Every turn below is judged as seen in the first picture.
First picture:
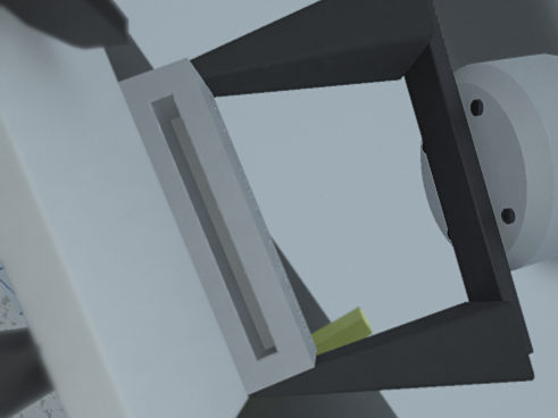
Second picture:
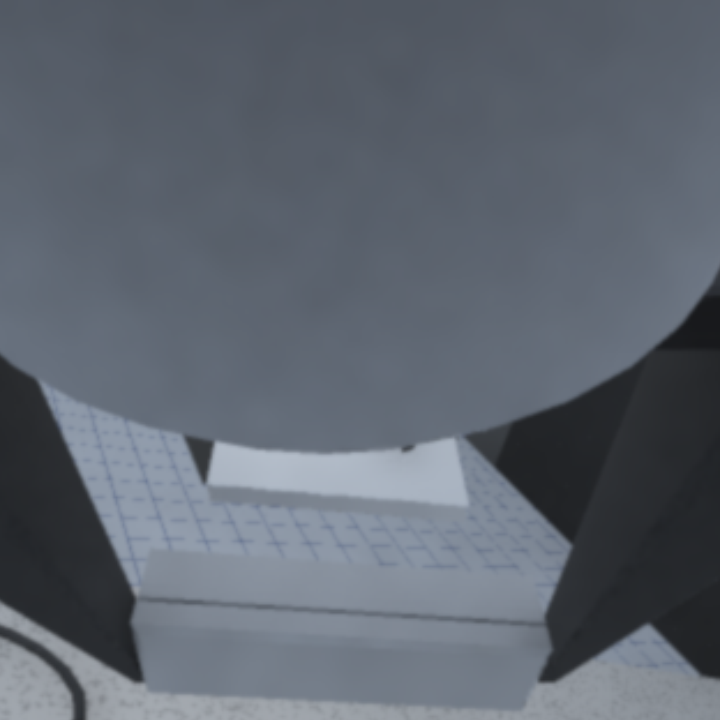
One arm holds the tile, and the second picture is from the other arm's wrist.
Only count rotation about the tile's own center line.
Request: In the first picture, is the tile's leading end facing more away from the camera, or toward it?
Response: away

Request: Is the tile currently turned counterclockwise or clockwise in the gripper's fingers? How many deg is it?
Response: counterclockwise, 22°
